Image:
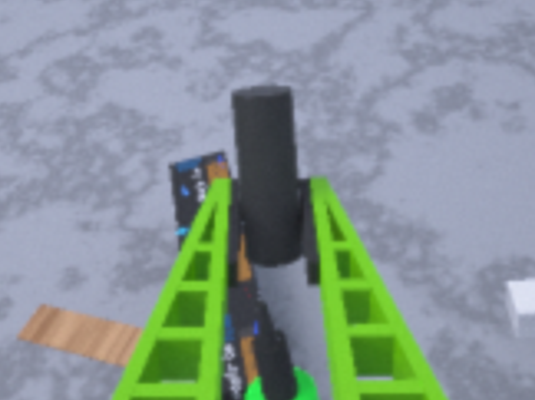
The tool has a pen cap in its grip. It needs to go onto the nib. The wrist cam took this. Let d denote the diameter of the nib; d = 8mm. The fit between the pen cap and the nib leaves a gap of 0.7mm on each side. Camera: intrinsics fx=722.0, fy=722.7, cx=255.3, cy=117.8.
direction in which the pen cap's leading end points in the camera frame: [0.08, 0.98, 0.21]
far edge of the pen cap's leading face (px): (270, 244)
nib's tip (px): (260, 303)
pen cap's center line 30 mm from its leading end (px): (262, 102)
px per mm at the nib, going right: 5.0
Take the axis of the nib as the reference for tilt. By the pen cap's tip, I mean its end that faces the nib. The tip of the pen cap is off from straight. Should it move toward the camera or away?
away
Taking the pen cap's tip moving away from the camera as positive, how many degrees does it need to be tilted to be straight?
13°
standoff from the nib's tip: 10.7 mm
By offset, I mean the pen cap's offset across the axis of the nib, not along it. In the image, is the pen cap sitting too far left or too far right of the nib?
Right
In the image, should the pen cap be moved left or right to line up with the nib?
Left
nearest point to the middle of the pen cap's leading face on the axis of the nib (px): (250, 260)
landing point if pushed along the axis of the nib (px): (283, 299)
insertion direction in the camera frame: [0.18, 0.89, 0.42]
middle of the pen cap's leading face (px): (274, 255)
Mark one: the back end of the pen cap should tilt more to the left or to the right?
left
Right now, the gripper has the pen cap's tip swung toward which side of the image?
Left
